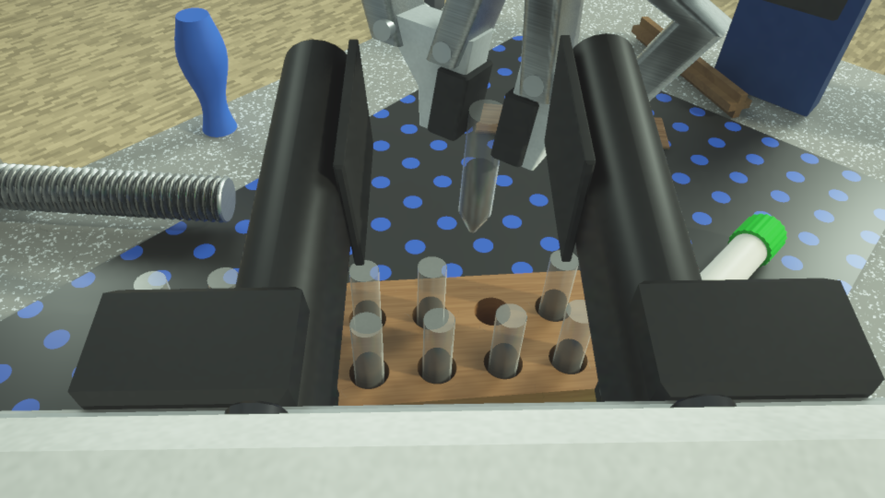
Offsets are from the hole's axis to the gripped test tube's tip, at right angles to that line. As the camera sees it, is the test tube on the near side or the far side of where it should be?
the near side

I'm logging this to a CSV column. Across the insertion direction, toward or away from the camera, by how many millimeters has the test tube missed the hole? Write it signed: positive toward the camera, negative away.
6

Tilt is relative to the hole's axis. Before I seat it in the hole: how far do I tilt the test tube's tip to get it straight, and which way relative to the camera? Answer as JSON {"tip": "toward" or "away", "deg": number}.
{"tip": "toward", "deg": 6}

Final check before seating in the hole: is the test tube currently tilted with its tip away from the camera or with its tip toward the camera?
It is tilted with its tip 6° away from the camera.

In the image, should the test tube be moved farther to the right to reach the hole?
Yes

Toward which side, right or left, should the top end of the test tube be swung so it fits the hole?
left

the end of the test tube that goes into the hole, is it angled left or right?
left

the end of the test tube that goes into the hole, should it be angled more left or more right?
right
